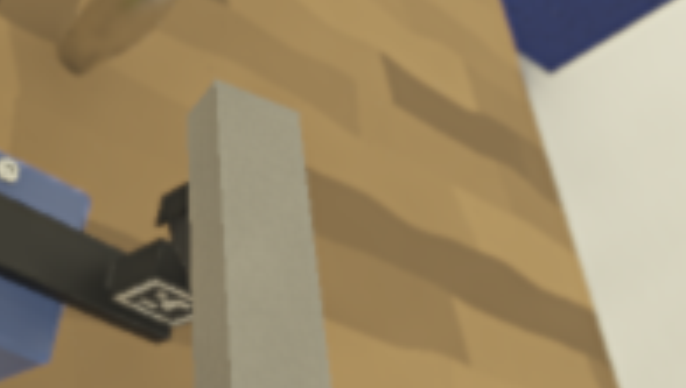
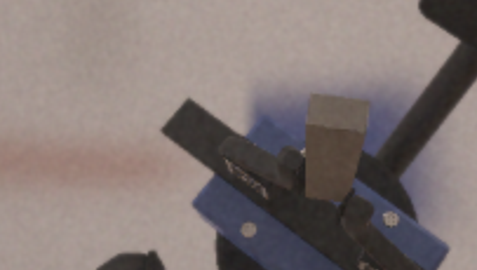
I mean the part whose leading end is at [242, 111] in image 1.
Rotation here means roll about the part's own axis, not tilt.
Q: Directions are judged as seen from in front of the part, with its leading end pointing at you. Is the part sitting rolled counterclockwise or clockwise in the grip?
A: Counterclockwise
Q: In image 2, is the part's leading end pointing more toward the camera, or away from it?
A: Toward
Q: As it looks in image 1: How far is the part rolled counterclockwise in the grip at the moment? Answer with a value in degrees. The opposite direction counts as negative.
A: -28
